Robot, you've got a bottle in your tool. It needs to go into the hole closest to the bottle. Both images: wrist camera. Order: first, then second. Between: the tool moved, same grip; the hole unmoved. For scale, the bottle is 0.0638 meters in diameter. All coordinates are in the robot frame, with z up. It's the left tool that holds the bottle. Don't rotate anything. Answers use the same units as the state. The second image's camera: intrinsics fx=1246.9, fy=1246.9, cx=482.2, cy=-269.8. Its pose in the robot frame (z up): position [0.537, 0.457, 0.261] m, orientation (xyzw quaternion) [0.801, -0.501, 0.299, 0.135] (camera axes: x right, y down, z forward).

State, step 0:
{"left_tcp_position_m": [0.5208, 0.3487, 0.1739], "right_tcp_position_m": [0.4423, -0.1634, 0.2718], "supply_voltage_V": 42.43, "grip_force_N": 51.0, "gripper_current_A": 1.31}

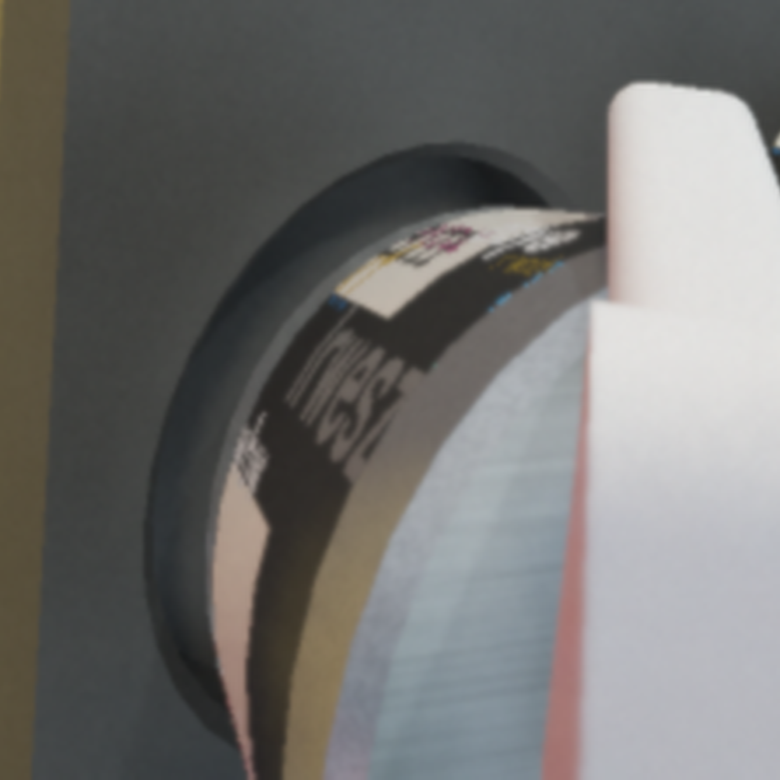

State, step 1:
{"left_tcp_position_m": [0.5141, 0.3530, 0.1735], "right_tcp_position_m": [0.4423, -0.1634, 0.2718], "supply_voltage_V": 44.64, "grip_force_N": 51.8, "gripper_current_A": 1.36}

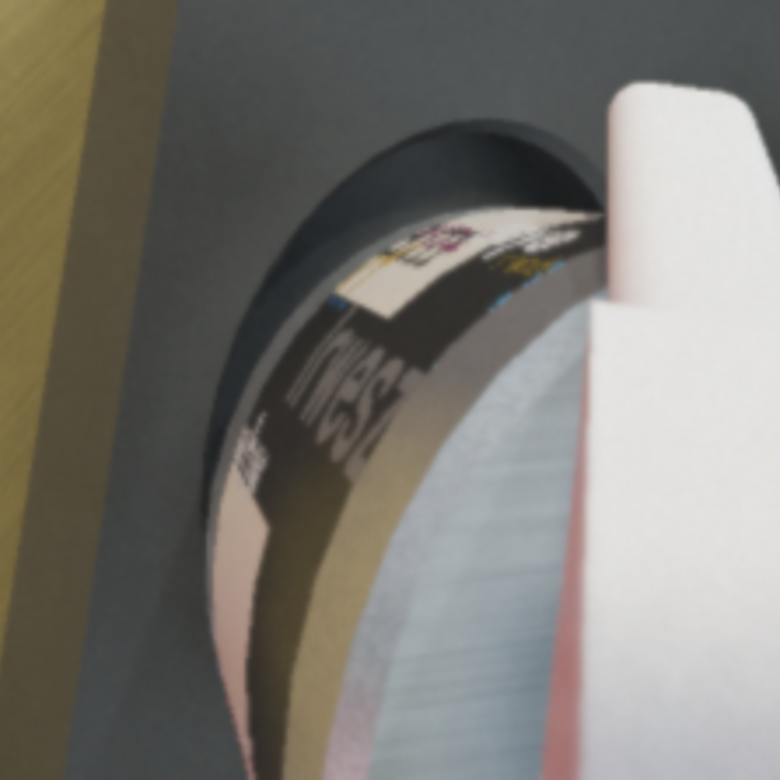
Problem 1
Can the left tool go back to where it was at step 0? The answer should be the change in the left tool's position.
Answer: [0.0067, -0.0043, 0.0004]
